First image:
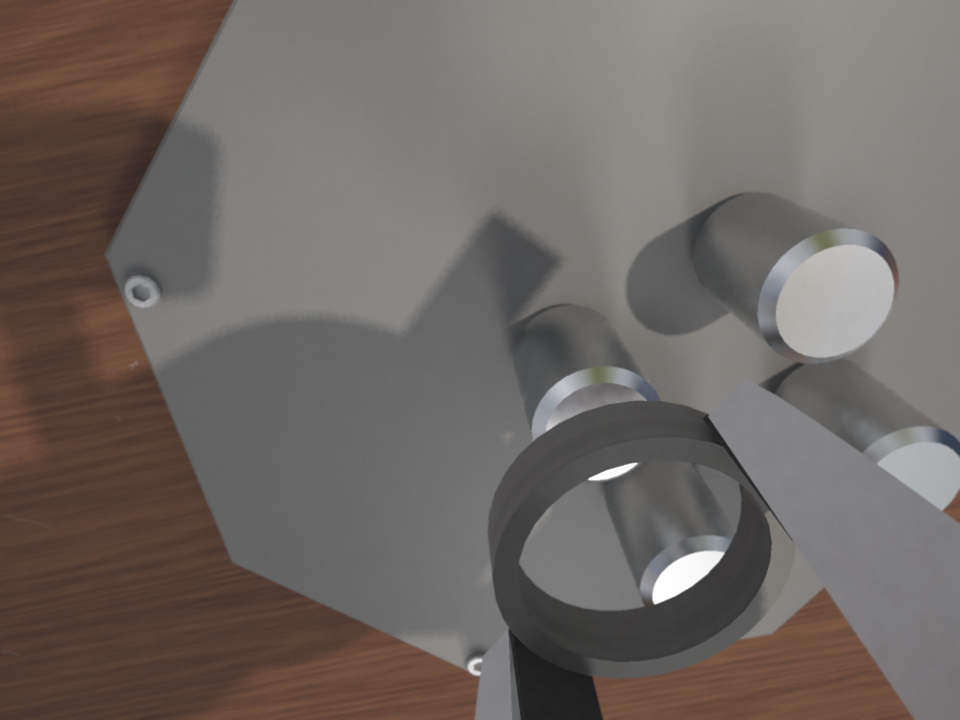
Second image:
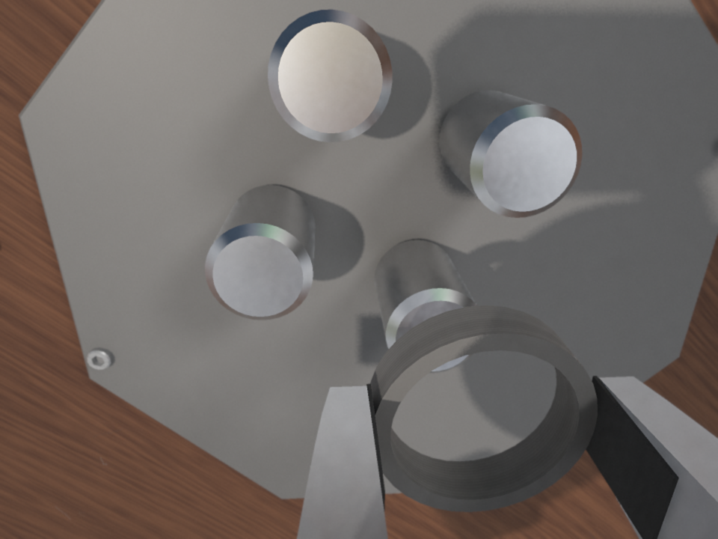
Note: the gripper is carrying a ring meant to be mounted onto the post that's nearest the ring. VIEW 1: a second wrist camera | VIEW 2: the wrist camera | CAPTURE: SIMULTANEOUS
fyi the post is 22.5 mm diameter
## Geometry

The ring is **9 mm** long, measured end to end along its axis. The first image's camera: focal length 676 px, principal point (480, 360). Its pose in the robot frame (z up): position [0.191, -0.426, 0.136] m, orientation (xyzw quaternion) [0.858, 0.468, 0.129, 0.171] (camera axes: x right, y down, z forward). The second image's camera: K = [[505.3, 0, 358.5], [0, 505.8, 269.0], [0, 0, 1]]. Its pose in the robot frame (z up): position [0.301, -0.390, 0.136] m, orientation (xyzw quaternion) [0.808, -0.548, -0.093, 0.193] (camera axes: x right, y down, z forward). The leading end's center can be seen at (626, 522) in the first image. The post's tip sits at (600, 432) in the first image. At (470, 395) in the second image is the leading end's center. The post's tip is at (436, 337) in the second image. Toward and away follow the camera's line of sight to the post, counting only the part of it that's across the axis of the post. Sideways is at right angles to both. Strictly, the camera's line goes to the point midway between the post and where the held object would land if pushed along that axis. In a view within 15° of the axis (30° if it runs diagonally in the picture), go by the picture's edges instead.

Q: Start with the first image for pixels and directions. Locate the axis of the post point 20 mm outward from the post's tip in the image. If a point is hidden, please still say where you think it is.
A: (632, 506)

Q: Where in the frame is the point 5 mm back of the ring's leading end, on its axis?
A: (635, 546)

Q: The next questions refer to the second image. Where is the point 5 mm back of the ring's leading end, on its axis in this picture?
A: (478, 413)

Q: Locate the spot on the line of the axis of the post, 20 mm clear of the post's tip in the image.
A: (457, 393)

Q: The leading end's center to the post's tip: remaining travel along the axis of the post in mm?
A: 21 mm

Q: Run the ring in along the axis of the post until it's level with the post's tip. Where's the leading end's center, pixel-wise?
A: (446, 335)

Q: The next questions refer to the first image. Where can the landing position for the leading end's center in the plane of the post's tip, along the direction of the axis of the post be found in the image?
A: (593, 443)

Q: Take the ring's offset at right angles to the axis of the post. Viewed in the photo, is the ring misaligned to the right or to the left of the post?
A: Left

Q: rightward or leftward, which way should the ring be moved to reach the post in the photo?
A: rightward

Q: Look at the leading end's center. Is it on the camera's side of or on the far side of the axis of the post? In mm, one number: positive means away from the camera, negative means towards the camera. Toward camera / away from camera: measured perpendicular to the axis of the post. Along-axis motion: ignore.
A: 1

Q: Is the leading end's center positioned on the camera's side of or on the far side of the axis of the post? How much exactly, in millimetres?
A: Far side, 1 mm

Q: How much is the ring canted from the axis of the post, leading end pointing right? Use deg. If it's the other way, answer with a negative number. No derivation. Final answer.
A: 0
